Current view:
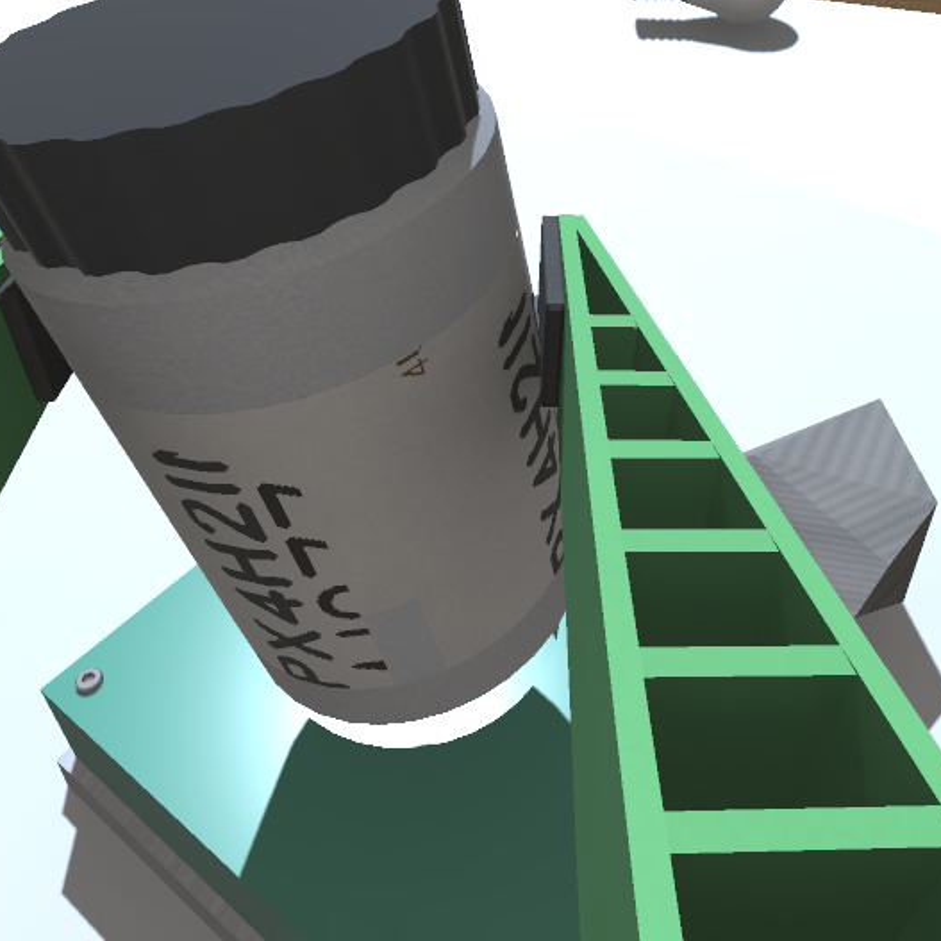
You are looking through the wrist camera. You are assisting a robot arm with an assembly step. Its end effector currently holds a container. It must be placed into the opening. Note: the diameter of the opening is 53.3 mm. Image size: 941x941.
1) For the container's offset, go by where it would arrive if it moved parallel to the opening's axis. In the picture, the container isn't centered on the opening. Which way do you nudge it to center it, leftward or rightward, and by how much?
Leftward, 1 mm
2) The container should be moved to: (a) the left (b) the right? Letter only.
a
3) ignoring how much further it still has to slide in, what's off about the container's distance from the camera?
it's too close
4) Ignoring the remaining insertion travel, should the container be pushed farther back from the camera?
Yes.
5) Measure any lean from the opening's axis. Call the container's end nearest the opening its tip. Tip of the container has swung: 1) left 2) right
2
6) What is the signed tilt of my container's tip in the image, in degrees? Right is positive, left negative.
11.4°
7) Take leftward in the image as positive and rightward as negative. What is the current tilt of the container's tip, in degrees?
-11.4°
